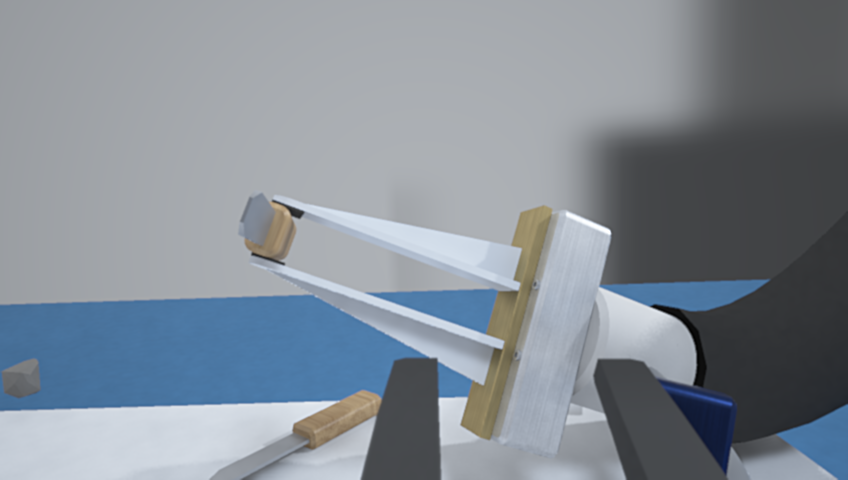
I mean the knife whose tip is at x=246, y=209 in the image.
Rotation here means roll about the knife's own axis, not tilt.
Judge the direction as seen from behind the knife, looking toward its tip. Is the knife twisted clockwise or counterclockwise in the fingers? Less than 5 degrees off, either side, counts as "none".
none

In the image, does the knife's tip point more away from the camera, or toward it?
toward
